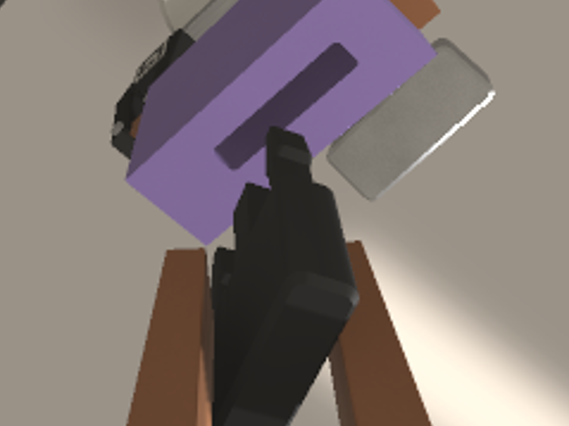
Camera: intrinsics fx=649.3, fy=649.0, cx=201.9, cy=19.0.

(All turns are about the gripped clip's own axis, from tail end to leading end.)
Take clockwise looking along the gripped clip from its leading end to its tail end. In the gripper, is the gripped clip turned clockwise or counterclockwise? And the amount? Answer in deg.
counterclockwise, 24°
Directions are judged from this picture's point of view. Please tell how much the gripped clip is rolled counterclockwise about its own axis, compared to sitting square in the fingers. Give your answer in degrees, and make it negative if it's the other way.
-24
